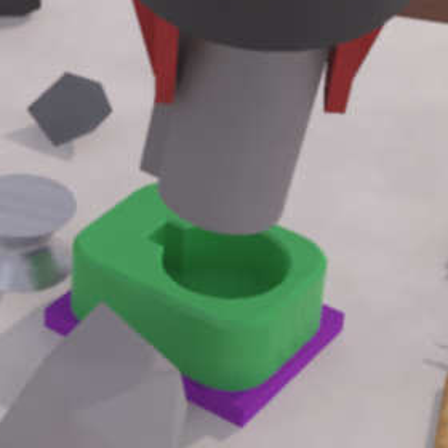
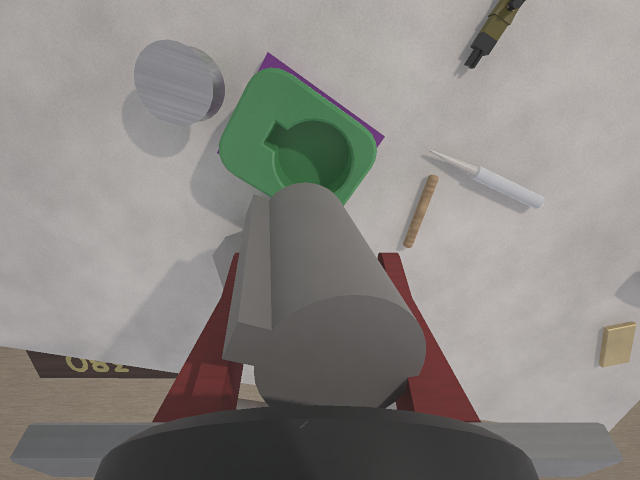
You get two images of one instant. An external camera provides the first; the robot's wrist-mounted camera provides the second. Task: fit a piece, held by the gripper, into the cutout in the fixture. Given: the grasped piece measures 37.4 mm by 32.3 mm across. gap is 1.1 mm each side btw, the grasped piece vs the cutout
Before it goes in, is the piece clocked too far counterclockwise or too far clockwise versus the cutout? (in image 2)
counterclockwise
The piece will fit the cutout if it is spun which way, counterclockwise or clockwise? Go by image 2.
clockwise
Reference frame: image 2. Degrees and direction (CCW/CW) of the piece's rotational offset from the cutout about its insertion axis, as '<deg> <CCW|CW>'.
8.4 CCW
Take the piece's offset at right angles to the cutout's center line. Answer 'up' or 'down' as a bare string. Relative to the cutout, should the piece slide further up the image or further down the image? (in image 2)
up
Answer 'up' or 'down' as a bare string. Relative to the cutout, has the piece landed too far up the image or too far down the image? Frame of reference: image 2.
down
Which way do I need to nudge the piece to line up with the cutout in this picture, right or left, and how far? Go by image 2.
Right, 3.2 mm
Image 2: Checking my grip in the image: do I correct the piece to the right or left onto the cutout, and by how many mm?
Right, 3.2 mm
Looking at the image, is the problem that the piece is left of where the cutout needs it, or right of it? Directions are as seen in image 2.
It's left of it.
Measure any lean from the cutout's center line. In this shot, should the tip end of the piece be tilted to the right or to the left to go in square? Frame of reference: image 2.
It should be tilted to the right.
